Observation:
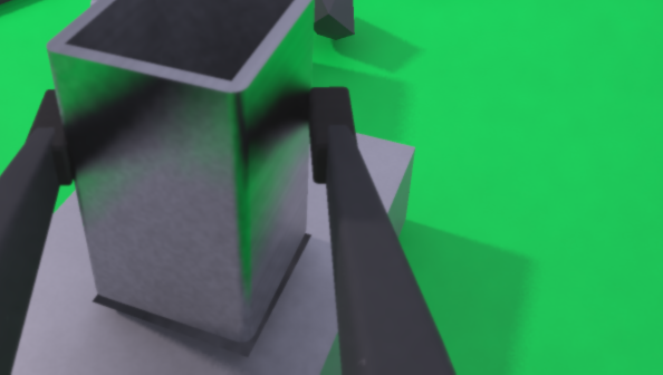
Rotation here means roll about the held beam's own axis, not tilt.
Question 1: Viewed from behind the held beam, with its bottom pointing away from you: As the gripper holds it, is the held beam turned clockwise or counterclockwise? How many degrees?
Clockwise, 22 degrees
